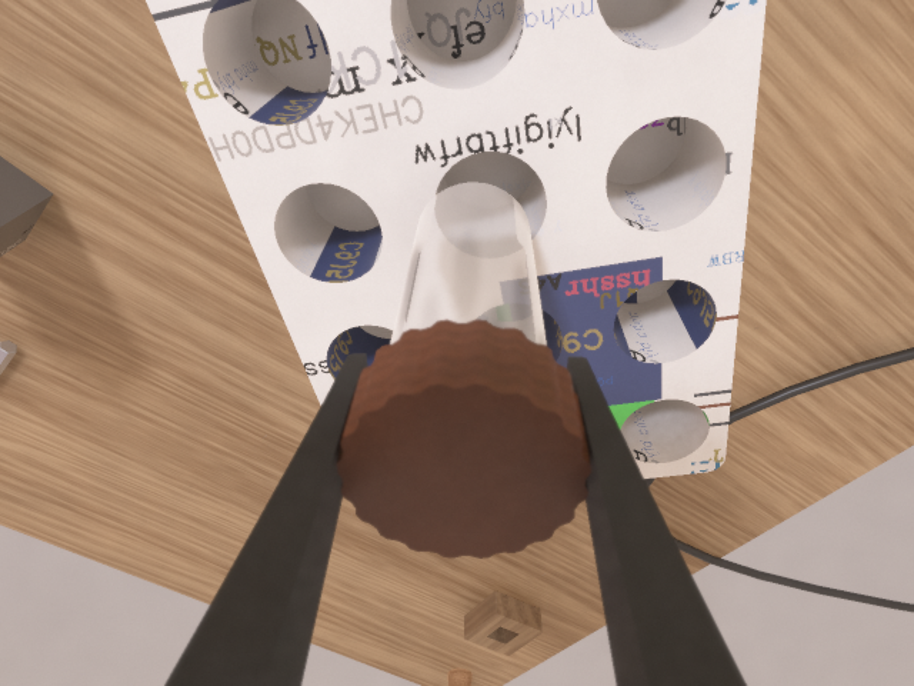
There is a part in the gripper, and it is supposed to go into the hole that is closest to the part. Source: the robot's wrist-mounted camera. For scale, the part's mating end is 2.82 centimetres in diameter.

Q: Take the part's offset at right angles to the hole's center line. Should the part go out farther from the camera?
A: No

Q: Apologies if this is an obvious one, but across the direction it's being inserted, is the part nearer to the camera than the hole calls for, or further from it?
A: further

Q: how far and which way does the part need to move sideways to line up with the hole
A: 4.3 mm right

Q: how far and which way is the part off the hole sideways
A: 4.3 mm left

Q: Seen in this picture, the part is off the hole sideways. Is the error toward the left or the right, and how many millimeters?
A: Toward the left, 4.3 mm
